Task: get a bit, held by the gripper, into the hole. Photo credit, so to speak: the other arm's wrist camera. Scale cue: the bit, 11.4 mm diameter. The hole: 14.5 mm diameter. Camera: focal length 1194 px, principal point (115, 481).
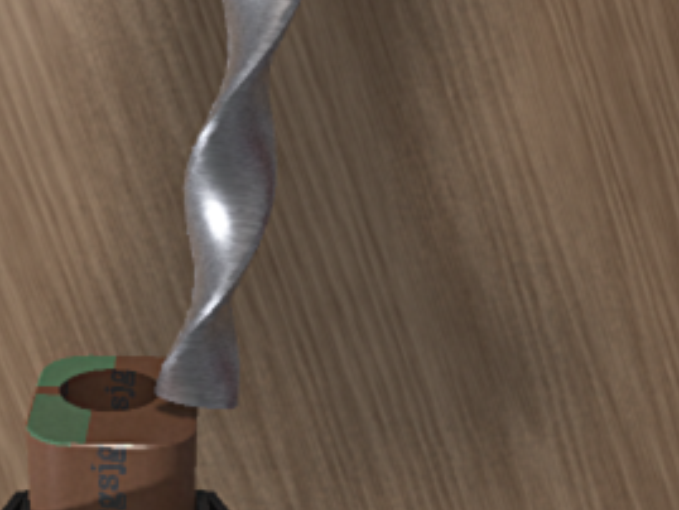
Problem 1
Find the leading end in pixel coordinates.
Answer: (196, 399)
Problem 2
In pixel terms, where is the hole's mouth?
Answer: (110, 389)
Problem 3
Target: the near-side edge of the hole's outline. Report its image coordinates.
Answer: (108, 411)
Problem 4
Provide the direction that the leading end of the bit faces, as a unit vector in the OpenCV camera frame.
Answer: [-0.11, 0.87, 0.47]
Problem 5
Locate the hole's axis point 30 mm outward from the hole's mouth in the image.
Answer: (107, 179)
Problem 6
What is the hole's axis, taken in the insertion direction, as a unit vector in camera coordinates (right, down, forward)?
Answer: [0.01, 0.87, 0.49]
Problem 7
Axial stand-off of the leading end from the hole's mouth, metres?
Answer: 0.0025 m
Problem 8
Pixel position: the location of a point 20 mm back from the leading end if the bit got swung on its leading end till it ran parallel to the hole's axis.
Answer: (200, 255)
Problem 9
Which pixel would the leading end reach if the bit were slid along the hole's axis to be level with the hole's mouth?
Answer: (195, 415)
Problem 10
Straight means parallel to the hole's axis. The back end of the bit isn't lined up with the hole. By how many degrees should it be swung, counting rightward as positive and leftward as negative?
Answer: -7°
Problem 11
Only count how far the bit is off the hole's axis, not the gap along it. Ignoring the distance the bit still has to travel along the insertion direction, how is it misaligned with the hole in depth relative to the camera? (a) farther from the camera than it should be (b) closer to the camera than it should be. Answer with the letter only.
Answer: b
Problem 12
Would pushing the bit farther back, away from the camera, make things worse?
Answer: No
